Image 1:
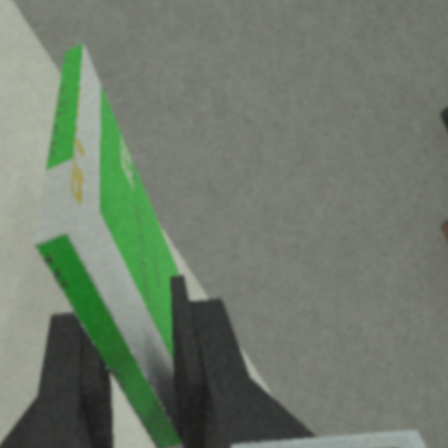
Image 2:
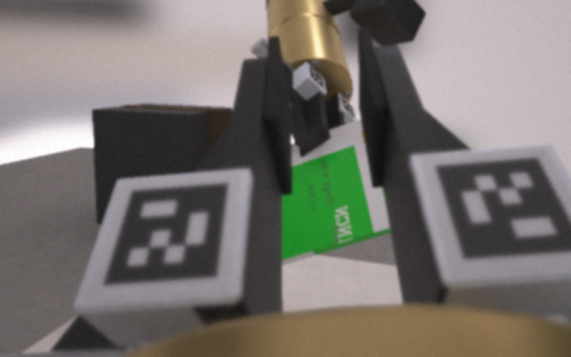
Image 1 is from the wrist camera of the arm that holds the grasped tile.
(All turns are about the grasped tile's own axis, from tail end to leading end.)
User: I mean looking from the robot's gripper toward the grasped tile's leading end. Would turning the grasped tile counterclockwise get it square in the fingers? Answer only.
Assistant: No
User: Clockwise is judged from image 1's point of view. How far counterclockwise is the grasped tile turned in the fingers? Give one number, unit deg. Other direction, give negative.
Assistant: 18.1
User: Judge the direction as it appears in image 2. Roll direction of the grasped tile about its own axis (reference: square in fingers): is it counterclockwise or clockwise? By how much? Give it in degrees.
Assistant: Clockwise, 18.1°
